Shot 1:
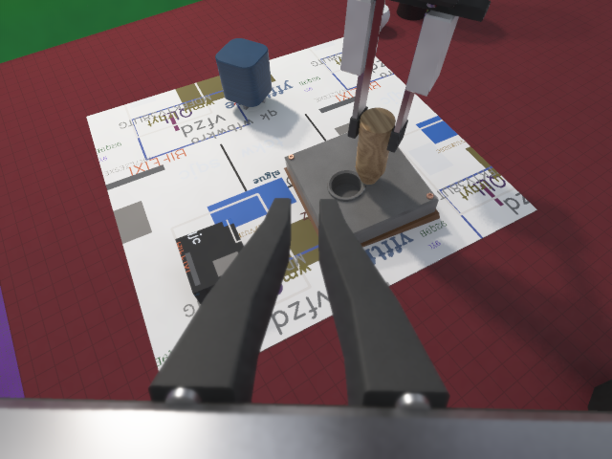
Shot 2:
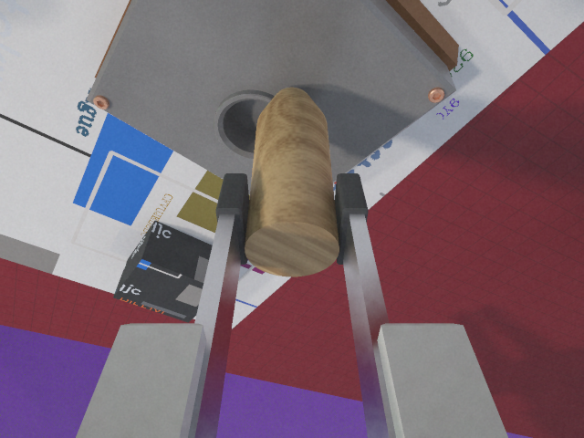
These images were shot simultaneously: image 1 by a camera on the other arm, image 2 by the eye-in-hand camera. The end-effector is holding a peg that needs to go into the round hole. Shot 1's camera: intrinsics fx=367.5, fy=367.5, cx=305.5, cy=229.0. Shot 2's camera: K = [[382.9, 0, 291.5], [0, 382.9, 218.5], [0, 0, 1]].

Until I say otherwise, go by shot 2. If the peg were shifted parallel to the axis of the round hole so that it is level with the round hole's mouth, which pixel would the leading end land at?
[292, 104]

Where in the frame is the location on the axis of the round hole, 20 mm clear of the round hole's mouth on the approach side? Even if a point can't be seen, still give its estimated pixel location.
[247, 163]

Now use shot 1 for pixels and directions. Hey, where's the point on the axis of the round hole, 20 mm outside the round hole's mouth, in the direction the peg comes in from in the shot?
[345, 169]

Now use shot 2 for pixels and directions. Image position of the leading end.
[292, 104]

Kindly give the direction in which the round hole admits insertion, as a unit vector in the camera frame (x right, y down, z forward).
[0.06, -0.76, 0.65]

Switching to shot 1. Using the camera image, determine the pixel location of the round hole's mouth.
[346, 183]

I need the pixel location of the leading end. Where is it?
[368, 177]

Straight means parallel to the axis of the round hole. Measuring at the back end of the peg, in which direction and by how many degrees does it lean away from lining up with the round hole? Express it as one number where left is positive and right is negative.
-3°

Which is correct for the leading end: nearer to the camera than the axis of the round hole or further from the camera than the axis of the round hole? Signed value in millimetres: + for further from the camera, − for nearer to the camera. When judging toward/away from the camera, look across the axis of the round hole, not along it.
6.1

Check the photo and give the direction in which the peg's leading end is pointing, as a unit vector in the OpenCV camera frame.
[0.05, 0.48, 0.88]

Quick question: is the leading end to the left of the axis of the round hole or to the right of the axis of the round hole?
Right

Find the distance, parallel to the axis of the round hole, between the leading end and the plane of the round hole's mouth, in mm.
0.6 mm

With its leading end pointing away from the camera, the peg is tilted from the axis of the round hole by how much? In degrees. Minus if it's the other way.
1

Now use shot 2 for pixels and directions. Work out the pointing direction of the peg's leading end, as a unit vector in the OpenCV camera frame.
[0.00, -0.76, 0.65]

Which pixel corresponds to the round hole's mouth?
[254, 131]

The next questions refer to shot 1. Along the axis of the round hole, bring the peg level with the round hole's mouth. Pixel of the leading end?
[368, 178]

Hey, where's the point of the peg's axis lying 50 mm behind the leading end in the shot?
[375, 138]

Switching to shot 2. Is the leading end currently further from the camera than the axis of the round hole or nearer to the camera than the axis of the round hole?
Nearer

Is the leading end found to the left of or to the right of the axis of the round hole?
Right

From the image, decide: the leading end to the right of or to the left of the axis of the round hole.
Right
